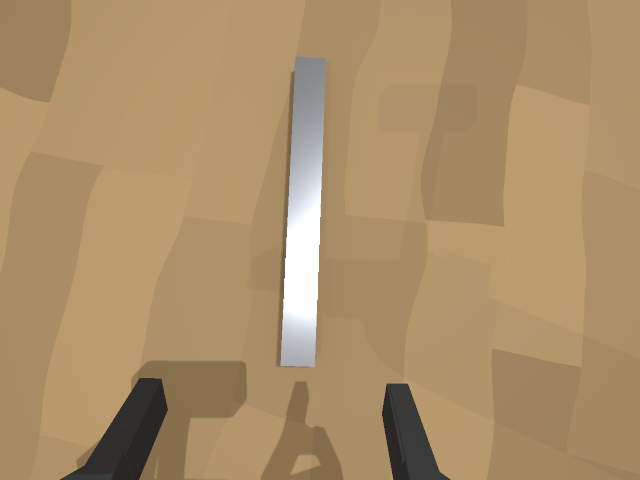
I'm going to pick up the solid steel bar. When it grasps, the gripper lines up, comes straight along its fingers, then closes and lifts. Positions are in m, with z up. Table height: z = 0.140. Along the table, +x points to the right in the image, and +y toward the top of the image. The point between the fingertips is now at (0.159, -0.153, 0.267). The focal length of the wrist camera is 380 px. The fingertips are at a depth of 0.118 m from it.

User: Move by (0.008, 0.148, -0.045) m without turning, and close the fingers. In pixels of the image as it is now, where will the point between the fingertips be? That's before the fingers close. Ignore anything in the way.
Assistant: (306, 49)

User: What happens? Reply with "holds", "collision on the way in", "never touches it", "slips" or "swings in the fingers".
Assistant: never touches it

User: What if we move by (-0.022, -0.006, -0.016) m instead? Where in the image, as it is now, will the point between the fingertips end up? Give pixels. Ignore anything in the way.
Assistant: (217, 403)

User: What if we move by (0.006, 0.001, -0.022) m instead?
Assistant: (295, 378)

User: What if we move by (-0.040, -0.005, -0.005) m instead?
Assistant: (149, 409)

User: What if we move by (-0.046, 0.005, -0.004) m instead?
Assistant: (132, 378)

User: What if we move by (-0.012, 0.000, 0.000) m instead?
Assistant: (237, 396)

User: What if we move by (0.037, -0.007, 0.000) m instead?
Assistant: (394, 418)

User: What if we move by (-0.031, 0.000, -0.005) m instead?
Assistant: (180, 392)

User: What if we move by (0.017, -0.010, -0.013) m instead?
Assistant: (327, 417)
